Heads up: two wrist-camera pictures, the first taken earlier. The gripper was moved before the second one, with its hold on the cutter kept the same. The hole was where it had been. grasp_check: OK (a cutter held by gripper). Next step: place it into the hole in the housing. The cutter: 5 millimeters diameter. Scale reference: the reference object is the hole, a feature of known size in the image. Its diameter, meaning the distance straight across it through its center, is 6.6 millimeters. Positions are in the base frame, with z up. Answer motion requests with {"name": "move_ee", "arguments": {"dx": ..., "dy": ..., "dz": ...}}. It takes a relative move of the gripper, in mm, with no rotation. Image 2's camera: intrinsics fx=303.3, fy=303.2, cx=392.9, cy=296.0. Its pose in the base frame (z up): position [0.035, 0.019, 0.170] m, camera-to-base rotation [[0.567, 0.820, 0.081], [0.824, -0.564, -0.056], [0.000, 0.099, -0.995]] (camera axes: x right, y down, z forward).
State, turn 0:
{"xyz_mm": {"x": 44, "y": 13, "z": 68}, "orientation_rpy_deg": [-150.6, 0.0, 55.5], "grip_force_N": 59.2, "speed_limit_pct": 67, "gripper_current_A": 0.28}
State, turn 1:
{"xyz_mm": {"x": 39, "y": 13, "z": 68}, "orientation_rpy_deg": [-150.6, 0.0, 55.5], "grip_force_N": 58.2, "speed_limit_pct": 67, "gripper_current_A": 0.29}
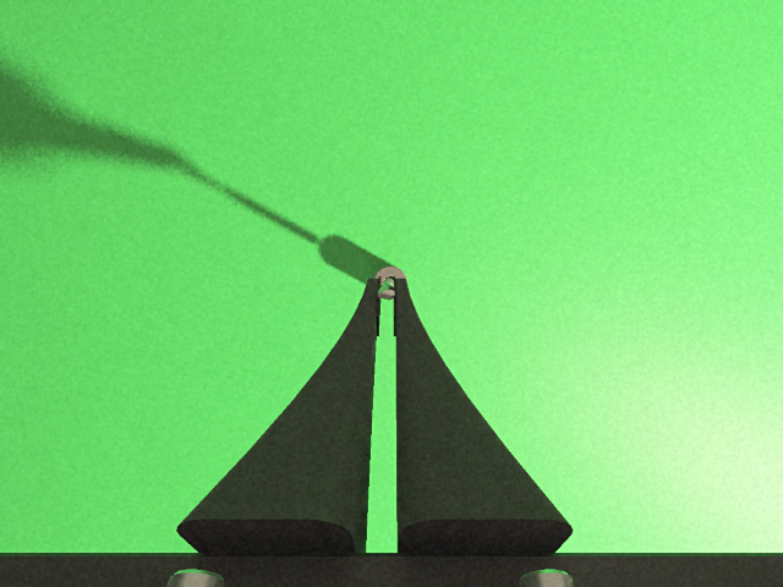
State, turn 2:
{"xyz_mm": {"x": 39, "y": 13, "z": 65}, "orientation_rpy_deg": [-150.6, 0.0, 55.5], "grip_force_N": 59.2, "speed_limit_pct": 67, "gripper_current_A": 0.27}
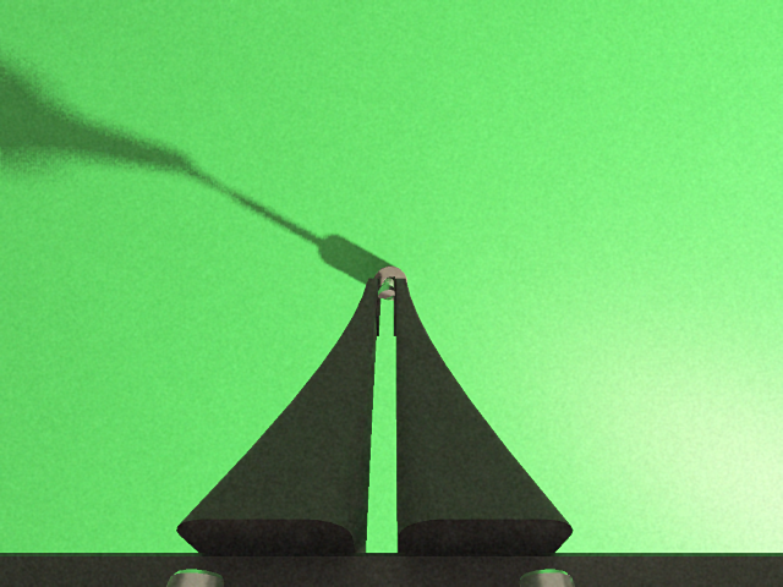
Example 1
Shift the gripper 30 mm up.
{"name": "move_ee", "arguments": {"dx": 0, "dy": 0, "dz": 30}}
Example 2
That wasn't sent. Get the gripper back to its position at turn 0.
{"name": "move_ee", "arguments": {"dx": 5, "dy": 0, "dz": 3}}
